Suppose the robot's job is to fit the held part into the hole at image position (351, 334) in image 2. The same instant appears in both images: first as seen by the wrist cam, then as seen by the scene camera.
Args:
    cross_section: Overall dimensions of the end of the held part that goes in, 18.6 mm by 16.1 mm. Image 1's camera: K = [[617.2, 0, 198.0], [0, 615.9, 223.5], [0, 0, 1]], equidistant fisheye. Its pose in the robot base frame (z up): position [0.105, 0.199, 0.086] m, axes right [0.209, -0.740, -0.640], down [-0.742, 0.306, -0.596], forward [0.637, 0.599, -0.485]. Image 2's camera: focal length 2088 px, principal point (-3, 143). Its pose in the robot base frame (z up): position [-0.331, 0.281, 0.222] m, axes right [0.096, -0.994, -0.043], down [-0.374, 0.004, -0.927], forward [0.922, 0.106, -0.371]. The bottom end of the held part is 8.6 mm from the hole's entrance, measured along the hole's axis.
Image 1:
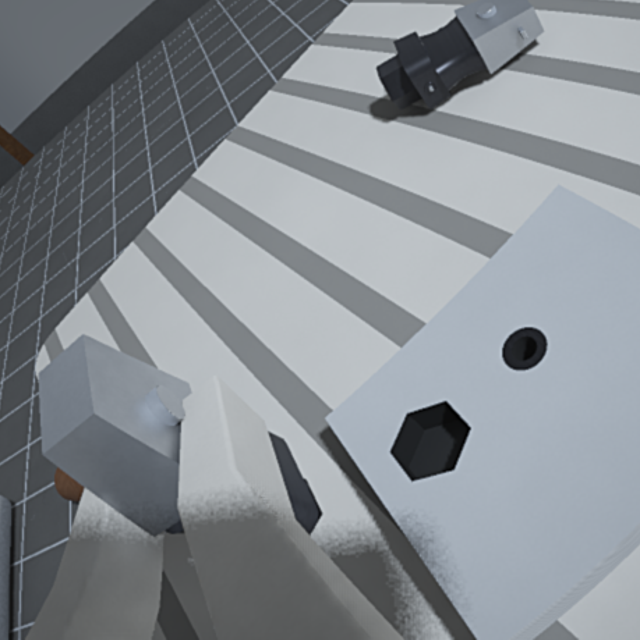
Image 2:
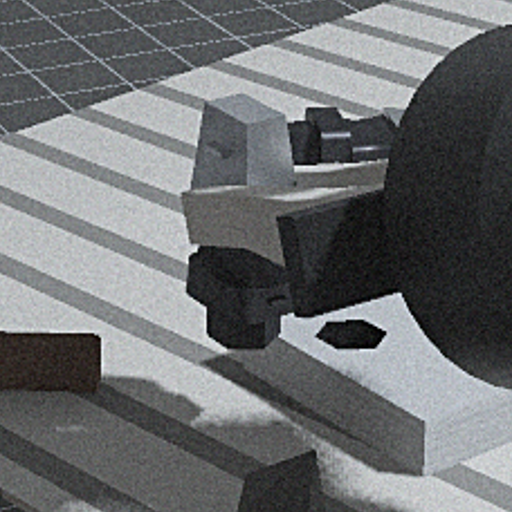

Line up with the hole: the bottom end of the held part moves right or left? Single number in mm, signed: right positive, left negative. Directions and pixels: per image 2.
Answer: +27
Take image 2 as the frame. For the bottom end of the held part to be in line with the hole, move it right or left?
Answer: right
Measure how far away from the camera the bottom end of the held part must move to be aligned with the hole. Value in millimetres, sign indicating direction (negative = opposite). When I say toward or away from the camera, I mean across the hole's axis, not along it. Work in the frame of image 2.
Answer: +19
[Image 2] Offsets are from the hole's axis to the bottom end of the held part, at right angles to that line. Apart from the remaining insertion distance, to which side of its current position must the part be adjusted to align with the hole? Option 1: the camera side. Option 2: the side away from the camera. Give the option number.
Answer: 2
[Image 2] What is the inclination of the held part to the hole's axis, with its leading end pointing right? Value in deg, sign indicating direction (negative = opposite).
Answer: 0
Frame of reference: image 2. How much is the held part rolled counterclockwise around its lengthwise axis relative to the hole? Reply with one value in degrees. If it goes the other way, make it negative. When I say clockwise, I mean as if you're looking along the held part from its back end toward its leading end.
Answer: -4
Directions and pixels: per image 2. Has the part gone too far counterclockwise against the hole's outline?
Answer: No
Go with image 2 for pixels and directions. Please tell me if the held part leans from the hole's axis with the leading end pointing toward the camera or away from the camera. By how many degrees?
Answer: 0°
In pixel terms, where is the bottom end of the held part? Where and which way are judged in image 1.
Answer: (286, 518)
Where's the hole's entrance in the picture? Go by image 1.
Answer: (429, 440)
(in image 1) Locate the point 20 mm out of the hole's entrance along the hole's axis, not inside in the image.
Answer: (389, 403)
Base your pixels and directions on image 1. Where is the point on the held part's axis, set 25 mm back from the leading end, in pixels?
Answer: (212, 479)
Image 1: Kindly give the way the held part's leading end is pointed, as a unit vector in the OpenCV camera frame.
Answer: [0.64, 0.60, 0.49]
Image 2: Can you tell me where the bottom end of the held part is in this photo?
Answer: (243, 335)
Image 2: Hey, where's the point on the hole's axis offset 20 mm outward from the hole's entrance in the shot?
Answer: (352, 264)
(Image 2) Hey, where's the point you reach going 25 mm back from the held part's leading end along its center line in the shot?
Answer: (243, 245)
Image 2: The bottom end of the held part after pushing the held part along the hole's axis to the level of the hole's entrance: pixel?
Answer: (243, 366)
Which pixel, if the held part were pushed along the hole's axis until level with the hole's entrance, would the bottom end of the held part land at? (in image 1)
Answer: (308, 528)
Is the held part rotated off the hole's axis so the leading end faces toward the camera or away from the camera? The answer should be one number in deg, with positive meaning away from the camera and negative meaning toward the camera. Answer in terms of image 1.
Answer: 0
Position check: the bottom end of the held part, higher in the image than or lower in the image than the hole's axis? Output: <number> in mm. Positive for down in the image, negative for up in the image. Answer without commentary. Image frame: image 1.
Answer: +30
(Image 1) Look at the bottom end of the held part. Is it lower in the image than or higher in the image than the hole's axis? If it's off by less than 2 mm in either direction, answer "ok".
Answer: lower
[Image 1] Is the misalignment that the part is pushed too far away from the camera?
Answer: Yes
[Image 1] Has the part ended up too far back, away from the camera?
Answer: Yes
